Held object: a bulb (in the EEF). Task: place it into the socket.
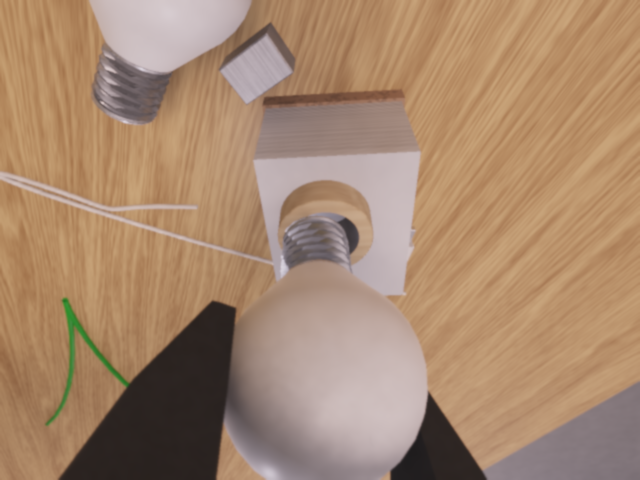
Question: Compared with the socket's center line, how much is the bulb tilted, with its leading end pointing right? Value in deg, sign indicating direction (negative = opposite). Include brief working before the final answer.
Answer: Leading end at [314, 239]
50 mm back along its center line: [320, 347]
If it were straight, that would be at [313, 350]
The difference has a component of 7.7 px right
At about 3.32 px/mm, that's 7.7 / 3.32 = 2.3 mm
Its rear end leans asin(2.3 / 50) = 3° that way, so its leading end points left
=> -3
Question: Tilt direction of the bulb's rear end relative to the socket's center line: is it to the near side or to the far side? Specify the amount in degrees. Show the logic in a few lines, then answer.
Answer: If it were straight, the bulb would be seen about 42° from end-on
It's seen about 41° from end-on
Its rear end leans 42 - 41 = 1° to the near side, so its leading end points to the far side
=> Near side, 1°
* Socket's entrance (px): [325, 239]
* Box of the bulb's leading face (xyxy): [285, 216, 344, 261]
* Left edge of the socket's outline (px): [291, 239]
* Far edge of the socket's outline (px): [325, 262]
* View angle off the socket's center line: 42°
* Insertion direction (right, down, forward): [0.00, -0.67, 0.75]
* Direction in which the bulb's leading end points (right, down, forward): [-0.05, -0.65, 0.76]
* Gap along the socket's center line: 2.3 mm
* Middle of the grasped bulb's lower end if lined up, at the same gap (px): [325, 242]
